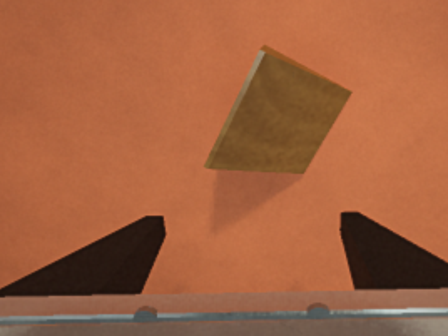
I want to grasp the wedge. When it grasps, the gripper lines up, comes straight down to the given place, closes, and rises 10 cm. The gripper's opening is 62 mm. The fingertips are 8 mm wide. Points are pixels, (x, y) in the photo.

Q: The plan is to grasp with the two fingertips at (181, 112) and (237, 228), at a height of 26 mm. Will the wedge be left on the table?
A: Yes.
